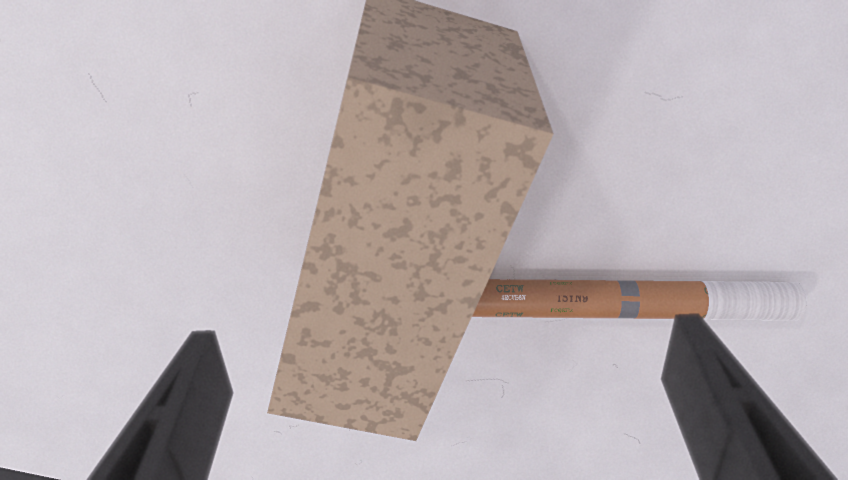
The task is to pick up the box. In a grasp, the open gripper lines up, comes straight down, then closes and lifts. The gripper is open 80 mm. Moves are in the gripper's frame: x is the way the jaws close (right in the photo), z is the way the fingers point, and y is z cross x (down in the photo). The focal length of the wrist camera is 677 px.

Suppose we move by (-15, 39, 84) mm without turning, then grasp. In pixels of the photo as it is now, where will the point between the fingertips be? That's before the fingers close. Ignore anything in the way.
(394, 255)

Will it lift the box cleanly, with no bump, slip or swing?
Yes

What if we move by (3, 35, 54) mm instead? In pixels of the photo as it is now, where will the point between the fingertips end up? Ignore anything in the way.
(454, 305)

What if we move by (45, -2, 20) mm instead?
(664, 272)

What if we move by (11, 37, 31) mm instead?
(489, 369)

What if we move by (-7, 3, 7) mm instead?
(407, 343)

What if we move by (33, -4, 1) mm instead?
(627, 331)

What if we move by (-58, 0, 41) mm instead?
(188, 236)

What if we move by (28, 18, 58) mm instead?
(544, 243)
